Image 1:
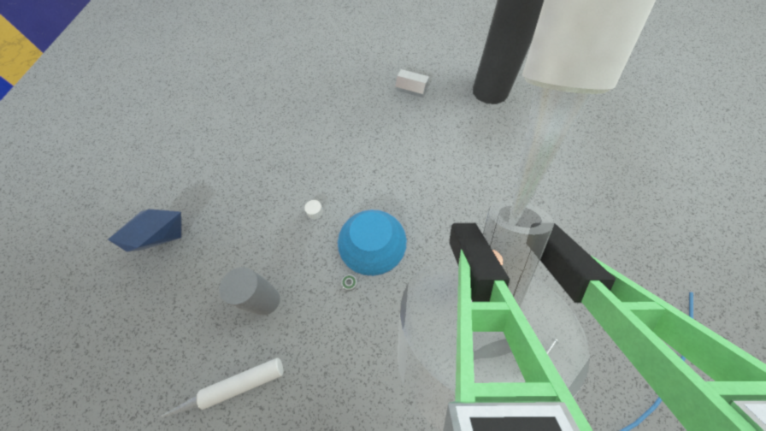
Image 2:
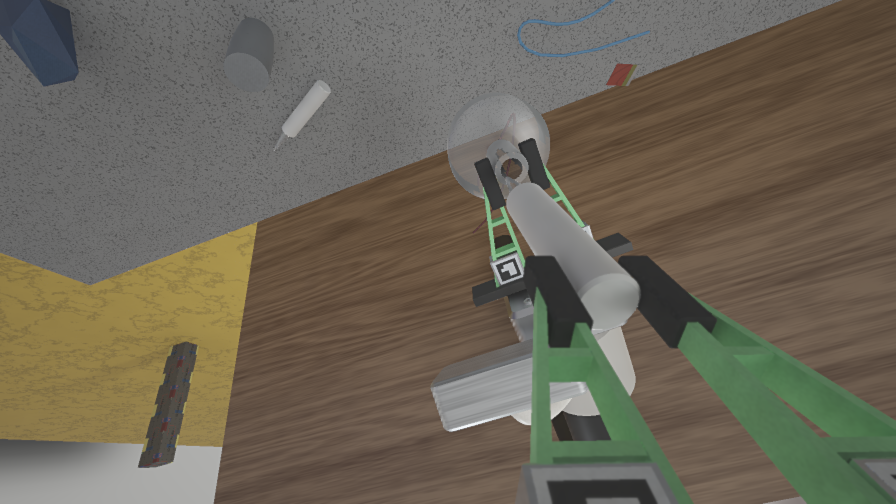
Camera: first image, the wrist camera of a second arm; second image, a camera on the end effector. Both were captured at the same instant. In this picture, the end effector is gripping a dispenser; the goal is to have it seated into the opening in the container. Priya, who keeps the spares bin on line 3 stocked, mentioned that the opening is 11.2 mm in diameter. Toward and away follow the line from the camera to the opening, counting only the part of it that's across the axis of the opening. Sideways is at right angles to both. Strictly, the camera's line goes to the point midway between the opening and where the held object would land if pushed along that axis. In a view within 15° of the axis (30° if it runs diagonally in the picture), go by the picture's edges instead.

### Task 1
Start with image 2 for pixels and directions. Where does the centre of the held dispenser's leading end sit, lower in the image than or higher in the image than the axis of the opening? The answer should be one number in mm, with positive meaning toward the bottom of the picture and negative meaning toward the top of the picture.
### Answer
4.7
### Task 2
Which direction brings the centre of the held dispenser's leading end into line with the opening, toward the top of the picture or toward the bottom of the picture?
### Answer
Up
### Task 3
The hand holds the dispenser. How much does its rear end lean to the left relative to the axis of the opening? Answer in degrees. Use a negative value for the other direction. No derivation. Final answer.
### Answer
-2.9
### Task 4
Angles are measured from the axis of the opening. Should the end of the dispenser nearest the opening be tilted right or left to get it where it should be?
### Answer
right
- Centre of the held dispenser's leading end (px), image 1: (512, 222)
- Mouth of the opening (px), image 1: (520, 216)
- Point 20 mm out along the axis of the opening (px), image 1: (542, 147)
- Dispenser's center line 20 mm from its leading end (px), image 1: (538, 152)
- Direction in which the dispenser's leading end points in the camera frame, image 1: [-0.06, 0.82, 0.57]
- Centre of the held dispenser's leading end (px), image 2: (507, 178)
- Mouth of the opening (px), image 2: (511, 169)
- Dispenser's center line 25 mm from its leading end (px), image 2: (519, 193)
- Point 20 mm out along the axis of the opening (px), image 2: (519, 180)
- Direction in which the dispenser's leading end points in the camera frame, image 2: [-0.07, -0.47, 0.88]
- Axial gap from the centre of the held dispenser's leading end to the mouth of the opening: 0.2 mm
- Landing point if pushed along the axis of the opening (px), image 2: (507, 178)
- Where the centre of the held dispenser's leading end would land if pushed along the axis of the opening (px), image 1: (512, 223)
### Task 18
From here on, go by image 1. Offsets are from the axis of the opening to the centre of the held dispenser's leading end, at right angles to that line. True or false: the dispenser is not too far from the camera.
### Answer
True
